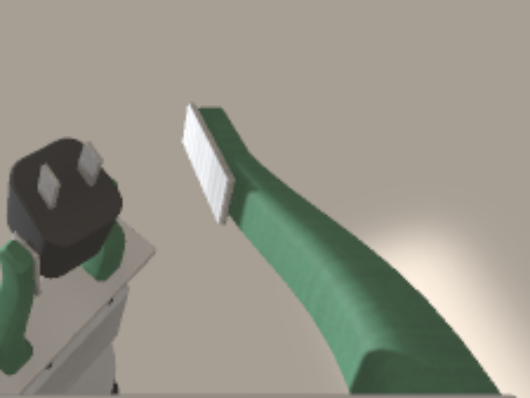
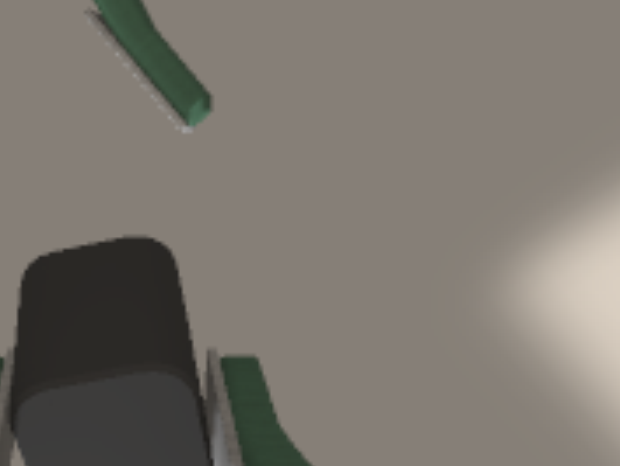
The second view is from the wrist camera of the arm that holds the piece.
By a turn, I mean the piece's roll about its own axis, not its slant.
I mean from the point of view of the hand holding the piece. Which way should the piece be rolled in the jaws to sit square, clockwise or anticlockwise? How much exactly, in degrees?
12 degrees clockwise
